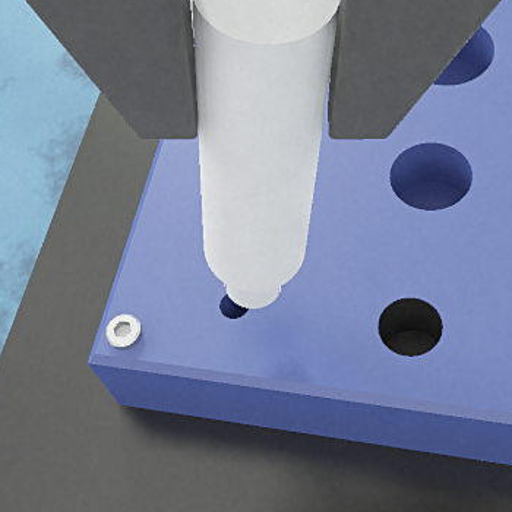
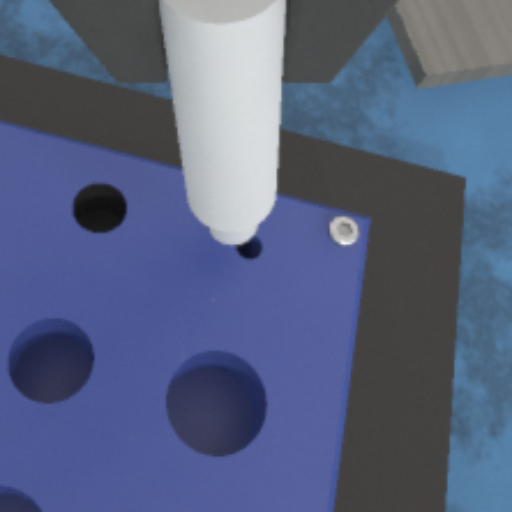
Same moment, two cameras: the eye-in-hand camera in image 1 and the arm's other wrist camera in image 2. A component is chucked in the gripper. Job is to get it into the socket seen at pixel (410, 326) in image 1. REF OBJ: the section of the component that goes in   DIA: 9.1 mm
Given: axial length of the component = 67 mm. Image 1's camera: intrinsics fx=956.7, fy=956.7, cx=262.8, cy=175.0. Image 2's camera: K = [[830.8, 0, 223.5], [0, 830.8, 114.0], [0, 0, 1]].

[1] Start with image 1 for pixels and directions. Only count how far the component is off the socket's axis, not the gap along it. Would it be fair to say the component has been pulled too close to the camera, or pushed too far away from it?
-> pushed
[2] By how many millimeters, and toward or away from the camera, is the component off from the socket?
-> 8.6 mm away from the camera.
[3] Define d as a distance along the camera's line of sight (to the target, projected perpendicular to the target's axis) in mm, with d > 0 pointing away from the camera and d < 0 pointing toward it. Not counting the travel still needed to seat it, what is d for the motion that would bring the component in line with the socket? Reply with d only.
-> -8.6
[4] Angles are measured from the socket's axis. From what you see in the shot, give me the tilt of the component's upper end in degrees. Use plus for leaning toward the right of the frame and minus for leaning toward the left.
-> 10.1°
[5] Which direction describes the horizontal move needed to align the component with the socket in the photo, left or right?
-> Right
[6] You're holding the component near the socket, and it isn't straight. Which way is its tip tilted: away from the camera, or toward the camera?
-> away
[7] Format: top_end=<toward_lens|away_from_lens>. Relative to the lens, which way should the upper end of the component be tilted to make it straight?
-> top_end=away_from_lens
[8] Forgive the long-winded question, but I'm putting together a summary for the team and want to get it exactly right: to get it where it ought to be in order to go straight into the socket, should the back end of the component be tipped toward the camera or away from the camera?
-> Away
